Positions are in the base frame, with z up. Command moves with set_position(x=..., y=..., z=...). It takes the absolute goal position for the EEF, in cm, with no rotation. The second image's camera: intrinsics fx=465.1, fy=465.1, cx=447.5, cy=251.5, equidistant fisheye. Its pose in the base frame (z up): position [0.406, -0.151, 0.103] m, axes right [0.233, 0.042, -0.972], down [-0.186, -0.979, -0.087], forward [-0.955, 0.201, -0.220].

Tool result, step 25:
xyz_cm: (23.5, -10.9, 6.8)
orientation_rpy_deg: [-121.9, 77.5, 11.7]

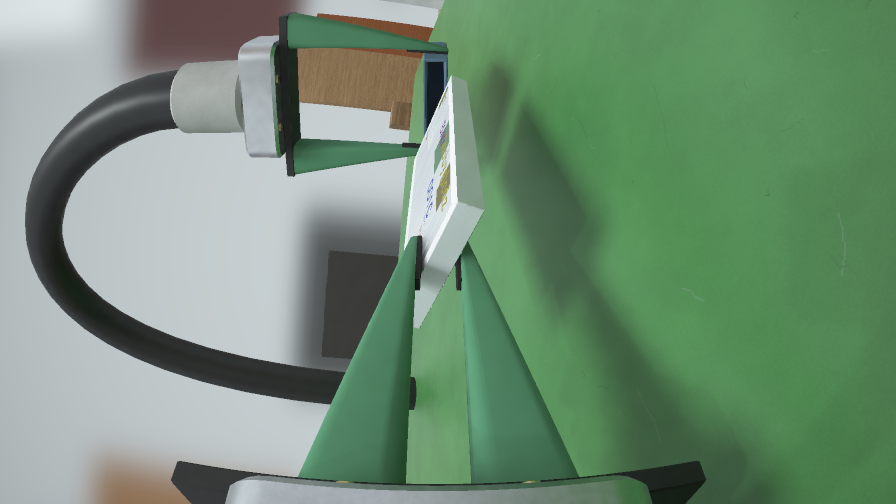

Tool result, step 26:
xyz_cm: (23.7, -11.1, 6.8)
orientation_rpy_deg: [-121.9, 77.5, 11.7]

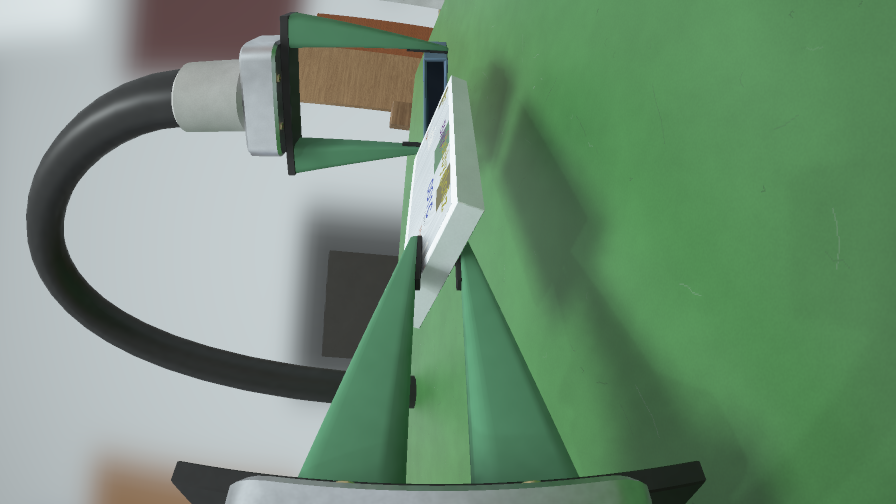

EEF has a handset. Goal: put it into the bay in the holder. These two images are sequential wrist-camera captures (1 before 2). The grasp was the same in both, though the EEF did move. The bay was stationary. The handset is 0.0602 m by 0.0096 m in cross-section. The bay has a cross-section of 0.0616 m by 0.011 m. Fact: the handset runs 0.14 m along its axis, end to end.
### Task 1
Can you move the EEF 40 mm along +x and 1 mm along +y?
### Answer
set_position(x=27.7, y=-11.0, z=6.8)
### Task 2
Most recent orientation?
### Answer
[-121.9, 77.5, 11.7]
